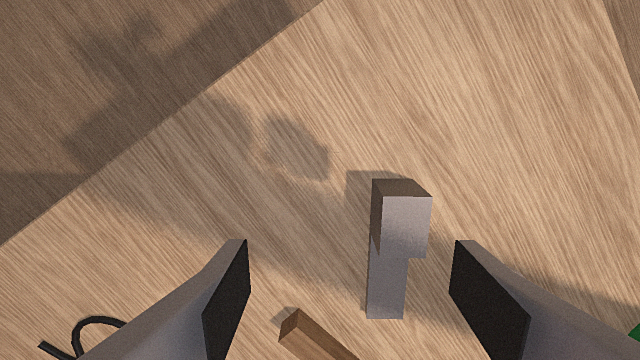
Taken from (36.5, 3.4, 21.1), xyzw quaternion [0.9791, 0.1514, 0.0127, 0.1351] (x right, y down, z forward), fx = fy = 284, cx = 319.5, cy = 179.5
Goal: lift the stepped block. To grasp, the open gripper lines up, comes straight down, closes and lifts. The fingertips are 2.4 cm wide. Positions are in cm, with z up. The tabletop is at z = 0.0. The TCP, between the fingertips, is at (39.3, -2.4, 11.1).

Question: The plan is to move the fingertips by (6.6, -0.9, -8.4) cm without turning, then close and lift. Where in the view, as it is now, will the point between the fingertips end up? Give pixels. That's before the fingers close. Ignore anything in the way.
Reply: (423, 236)

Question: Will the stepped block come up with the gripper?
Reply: Yes

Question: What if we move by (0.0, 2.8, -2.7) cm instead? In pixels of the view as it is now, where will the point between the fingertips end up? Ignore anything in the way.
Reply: (364, 183)

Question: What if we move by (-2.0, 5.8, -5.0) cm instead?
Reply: (340, 105)

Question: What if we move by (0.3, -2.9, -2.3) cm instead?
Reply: (333, 290)
